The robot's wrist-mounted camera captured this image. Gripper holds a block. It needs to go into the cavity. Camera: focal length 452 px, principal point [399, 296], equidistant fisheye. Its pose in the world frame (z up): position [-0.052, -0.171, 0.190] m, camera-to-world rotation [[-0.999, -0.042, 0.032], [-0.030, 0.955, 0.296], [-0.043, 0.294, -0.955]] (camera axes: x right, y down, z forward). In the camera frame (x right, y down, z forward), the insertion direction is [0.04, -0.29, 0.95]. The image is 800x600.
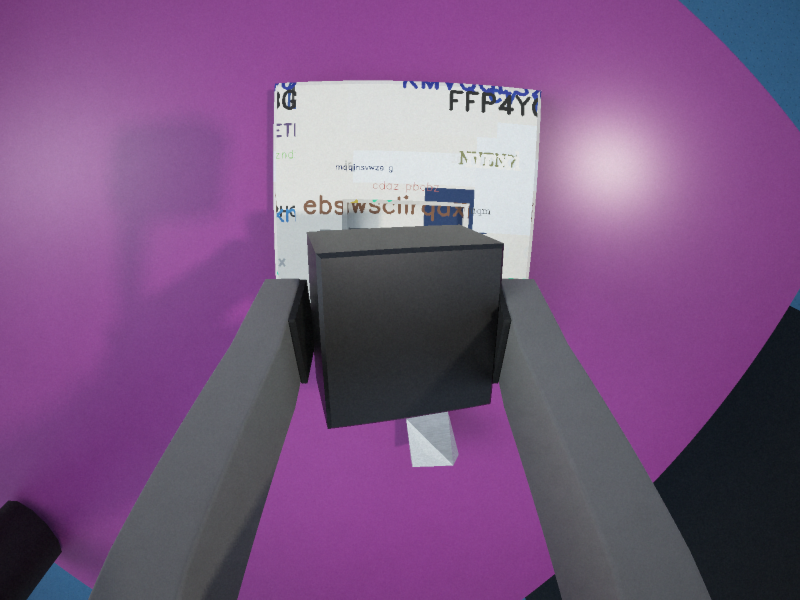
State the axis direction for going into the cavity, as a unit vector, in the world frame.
[0.00, 0.00, -1.00]

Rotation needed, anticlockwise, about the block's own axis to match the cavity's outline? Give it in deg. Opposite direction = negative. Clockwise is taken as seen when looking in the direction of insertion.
-2

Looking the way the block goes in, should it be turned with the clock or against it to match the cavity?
With it

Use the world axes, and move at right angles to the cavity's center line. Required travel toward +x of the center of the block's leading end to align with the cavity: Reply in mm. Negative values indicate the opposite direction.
-3.2

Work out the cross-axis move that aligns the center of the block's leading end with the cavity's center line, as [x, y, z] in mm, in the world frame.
[-3.2, 0.3, 0.0]

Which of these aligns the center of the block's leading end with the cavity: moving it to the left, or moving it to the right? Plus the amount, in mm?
3.2 mm right

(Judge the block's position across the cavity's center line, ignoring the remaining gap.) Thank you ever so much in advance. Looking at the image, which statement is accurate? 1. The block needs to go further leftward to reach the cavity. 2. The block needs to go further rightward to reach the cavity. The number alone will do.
2

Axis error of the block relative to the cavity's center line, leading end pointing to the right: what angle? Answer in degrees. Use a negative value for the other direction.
-18

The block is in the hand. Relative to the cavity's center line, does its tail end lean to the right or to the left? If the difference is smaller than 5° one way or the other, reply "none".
Right

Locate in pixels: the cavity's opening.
[403, 262]

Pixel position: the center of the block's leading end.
[385, 301]

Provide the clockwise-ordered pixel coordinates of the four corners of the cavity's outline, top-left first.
[346, 203], [465, 207], [457, 319], [346, 314]

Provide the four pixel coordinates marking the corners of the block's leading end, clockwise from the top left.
[310, 234], [455, 227], [450, 357], [318, 373]

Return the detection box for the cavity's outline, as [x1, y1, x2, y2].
[346, 203, 465, 319]

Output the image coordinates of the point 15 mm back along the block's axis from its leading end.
[400, 320]

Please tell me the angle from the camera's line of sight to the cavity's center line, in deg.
13

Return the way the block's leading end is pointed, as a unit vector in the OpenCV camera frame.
[-0.27, -0.31, 0.91]

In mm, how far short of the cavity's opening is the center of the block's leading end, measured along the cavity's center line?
Hard to tell when looking along the axis: about 48 to 67 mm. A side view would help.

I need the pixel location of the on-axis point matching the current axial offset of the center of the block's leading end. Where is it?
[397, 303]

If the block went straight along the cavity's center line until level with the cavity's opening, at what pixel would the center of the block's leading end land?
[395, 261]

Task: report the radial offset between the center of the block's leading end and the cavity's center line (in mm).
3.2
